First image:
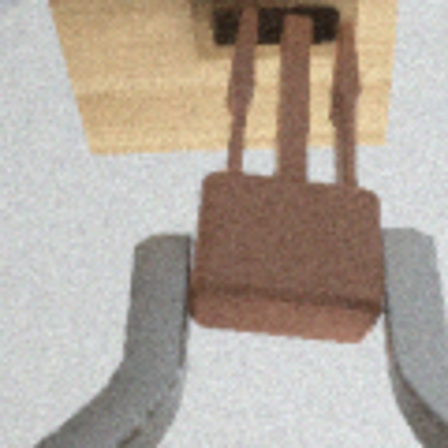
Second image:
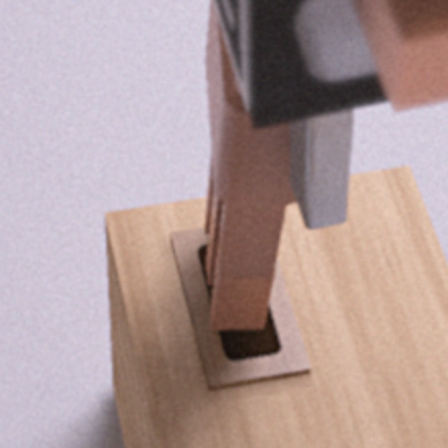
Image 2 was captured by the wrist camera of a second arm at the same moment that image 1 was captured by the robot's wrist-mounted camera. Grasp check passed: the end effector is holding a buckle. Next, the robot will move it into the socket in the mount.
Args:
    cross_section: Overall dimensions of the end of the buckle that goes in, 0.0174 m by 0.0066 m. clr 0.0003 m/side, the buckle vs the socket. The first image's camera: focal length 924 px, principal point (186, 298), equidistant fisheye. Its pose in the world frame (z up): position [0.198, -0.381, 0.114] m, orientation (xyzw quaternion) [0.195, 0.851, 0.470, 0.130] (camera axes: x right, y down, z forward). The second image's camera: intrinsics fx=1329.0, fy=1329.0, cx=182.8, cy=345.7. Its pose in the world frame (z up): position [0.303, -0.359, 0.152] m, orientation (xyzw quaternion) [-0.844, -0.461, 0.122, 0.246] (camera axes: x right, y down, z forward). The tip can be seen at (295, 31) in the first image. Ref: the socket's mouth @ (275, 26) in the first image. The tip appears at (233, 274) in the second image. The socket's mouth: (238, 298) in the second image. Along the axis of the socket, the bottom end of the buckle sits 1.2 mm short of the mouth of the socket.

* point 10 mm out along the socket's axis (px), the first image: (277, 75)
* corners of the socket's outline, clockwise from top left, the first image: (209, 9), (339, 5), (338, 43), (213, 47)
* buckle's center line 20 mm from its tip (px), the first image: (291, 136)
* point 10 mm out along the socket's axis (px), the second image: (243, 251)
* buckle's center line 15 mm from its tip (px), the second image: (242, 207)
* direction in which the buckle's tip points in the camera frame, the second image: [-0.04, 0.48, 0.88]
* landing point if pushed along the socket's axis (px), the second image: (232, 280)
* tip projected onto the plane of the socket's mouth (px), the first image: (295, 25)
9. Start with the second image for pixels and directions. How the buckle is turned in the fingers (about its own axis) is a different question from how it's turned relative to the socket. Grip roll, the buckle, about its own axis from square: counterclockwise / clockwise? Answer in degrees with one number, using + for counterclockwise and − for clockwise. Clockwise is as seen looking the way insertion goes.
-9
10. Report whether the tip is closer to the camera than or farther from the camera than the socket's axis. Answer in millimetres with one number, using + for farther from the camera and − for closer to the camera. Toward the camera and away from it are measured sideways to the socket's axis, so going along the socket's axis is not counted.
2.7
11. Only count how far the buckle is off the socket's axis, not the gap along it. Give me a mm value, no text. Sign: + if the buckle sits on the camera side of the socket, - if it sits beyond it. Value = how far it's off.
-2.7
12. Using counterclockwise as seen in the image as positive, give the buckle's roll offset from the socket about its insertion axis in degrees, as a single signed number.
-9
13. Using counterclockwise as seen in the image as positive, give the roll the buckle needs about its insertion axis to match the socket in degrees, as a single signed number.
9
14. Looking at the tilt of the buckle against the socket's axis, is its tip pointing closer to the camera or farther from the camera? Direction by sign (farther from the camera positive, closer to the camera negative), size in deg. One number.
3
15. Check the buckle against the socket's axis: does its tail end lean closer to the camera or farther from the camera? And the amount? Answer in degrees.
3° closer
